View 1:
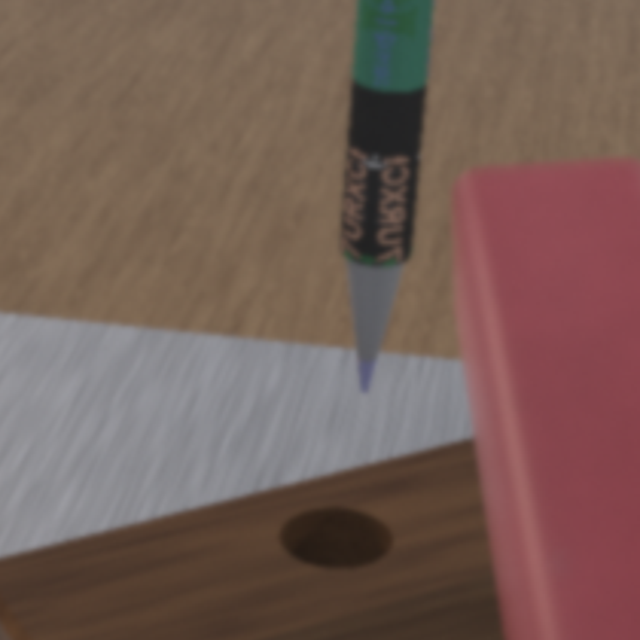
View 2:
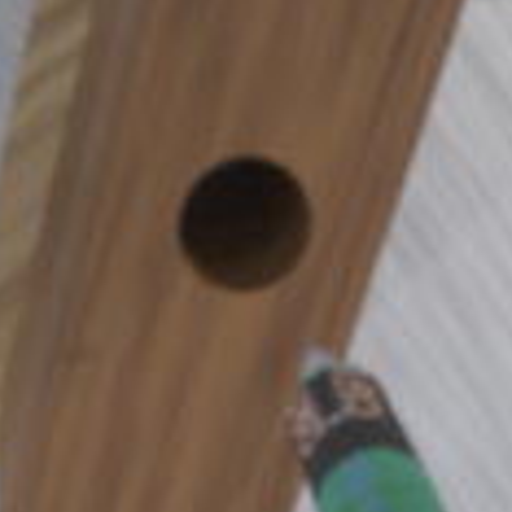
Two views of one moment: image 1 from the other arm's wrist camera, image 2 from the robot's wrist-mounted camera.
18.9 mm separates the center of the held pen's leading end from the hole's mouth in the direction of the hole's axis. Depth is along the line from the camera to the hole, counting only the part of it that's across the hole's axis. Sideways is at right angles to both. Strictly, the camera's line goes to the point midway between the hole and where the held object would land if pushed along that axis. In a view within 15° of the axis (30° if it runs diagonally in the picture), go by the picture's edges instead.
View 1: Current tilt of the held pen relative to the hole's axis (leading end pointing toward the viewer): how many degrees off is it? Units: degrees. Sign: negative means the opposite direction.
-3
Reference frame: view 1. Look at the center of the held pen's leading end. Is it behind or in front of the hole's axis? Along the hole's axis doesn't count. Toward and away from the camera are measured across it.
behind
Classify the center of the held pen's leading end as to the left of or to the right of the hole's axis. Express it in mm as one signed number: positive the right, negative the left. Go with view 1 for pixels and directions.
3.2
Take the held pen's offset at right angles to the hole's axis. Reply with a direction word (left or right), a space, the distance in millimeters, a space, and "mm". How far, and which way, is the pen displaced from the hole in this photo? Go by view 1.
right 3.2 mm
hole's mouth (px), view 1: (336, 537)
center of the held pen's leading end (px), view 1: (364, 390)
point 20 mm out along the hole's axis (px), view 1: (341, 422)
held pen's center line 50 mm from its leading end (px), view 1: (388, 95)
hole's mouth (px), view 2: (244, 225)
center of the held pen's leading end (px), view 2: (312, 352)
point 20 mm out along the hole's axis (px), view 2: (266, 263)
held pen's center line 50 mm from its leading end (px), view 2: (371, 493)
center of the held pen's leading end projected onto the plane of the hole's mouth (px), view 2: (288, 310)
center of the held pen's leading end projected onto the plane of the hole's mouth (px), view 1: (359, 496)
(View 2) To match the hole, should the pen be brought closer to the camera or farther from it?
Closer
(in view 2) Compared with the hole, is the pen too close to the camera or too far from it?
Too far
